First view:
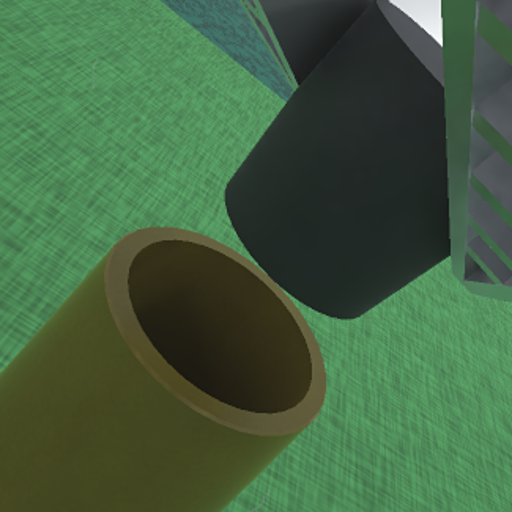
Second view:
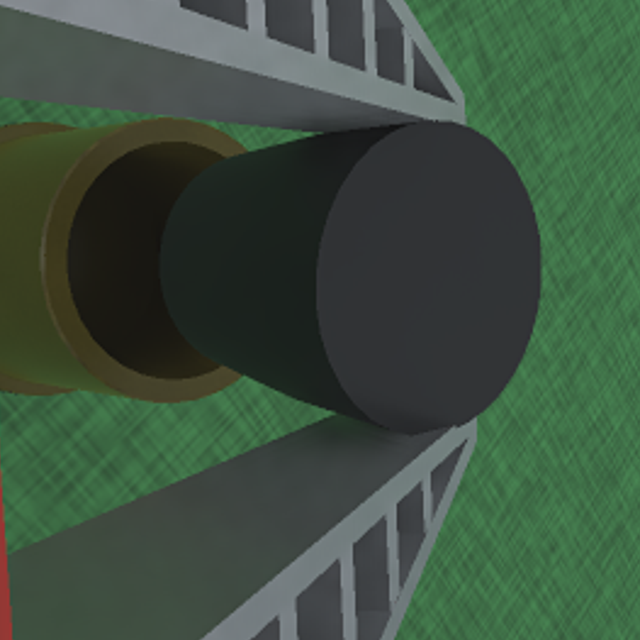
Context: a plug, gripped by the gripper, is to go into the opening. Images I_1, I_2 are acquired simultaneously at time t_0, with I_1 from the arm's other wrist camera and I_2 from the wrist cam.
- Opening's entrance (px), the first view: (227, 320)
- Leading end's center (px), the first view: (301, 243)
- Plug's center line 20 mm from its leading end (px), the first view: (391, 156)
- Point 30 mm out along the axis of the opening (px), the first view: (352, 187)
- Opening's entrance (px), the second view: (181, 260)
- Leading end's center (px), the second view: (256, 261)
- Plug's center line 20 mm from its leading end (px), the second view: (353, 270)
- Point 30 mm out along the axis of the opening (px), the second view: (311, 262)
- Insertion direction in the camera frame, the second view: [-0.76, -0.02, 0.65]
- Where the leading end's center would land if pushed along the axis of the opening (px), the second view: (183, 260)
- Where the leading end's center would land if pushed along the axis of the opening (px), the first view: (228, 320)
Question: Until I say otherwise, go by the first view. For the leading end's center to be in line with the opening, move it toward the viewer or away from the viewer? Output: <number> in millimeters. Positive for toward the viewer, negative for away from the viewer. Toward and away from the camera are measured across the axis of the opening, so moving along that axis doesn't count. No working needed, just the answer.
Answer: 0.3
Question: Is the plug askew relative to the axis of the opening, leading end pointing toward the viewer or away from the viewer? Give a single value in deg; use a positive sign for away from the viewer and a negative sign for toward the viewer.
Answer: 1
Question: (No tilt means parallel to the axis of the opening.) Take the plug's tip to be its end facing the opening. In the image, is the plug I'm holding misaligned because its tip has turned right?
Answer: No
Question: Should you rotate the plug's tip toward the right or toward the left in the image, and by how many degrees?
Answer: Toward the right, 3°
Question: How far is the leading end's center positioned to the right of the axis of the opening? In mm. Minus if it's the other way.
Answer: 0.1
